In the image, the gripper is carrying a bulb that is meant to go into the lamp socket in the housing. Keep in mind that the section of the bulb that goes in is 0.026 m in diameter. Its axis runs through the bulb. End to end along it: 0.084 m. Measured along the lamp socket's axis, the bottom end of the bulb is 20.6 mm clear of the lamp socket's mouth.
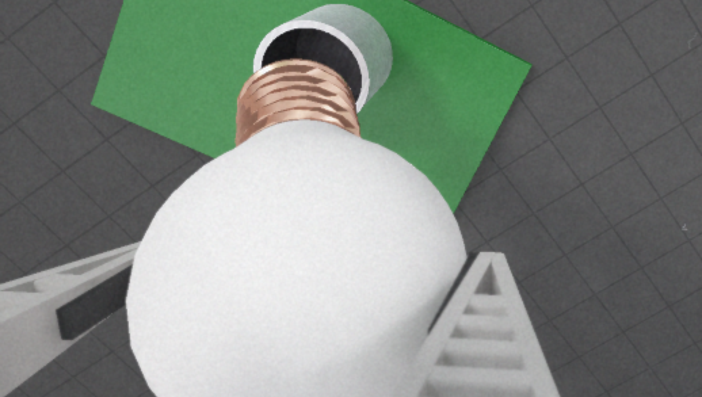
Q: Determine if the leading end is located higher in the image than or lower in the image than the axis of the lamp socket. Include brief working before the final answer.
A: Leading end at (297, 103), lamp socket at (311, 76)
Gap along the axis ≈ 20.6 mm
Pushed straight in, it lands at (325, 80)
Its miss has a component of 4.1 px down in the image
Scale that way ≈ 3.66 px/mm
Offset = 4.1 / 3.66 = 1.1 mm
Answer: lower
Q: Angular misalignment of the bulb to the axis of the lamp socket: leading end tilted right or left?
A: left
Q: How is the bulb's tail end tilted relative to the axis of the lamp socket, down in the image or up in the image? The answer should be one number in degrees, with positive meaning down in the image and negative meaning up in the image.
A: +17
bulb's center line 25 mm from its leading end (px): (303, 168)
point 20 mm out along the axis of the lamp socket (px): (283, 98)
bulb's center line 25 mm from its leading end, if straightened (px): (253, 139)
